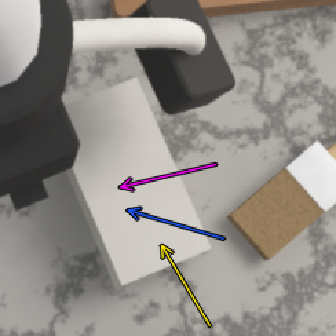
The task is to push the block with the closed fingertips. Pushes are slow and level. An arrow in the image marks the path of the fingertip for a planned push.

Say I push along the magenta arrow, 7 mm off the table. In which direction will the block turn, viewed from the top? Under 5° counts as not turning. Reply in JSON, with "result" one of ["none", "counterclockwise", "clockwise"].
{"result": "none"}
